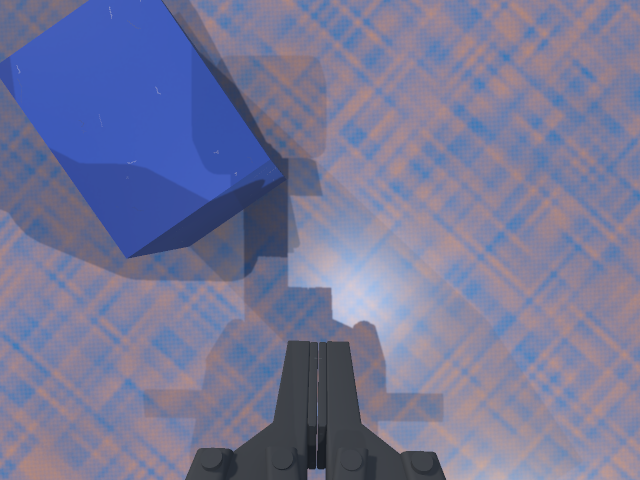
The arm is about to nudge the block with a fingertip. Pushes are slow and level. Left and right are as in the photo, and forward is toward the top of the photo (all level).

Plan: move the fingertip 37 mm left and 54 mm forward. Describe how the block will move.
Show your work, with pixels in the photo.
The push goes from (318, 365) to (185, 173).
In the photo, it goes mostly up.
The center of mass is at (168, 134). Projected to the push's height, it's at (153, 126).
The push's line passes through the center of mass.
Pushing up, through the center of mass, slides it with almost no turn.
Answer: It slides along with almost no turn.

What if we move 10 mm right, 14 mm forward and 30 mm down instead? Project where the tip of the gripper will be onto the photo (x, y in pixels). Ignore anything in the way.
(348, 298)

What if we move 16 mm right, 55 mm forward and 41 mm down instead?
(363, 181)

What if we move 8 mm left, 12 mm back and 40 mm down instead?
(296, 365)

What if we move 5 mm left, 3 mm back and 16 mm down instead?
(301, 360)
